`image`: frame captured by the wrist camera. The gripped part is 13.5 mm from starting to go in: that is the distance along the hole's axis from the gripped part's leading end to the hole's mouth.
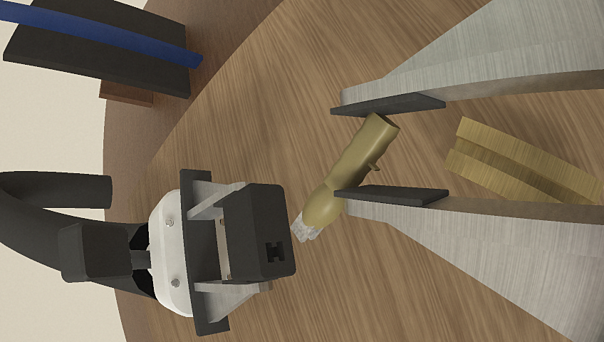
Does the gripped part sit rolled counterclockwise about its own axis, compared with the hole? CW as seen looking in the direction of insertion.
yes
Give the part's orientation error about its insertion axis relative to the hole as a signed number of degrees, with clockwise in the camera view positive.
-7.9°
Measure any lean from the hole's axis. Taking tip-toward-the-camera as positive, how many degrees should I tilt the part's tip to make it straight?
-5.9 degrees
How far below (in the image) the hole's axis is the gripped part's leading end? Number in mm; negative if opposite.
-3.6
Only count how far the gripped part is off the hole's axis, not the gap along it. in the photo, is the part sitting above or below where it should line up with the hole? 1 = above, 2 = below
1
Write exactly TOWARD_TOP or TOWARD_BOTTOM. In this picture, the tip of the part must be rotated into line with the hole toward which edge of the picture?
TOWARD_TOP
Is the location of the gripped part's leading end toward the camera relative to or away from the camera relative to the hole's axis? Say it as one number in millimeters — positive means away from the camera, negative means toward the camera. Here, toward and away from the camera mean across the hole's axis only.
1.3
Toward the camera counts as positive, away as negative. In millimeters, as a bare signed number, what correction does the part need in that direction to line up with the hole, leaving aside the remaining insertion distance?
1.3
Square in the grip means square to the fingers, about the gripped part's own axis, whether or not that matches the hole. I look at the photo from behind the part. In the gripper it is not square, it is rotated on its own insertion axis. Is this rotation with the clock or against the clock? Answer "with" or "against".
with
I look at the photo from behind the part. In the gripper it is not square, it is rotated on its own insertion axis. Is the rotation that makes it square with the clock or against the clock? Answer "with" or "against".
against
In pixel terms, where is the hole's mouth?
[275, 251]
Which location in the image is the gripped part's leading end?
[302, 233]
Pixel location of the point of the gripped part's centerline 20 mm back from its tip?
[341, 182]
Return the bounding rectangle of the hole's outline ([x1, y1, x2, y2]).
[265, 241, 284, 262]
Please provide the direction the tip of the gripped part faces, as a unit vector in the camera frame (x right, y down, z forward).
[-0.49, 0.75, 0.44]
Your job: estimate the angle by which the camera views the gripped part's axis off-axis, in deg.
53.4
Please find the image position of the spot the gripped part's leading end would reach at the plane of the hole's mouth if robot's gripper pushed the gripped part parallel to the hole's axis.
[276, 240]
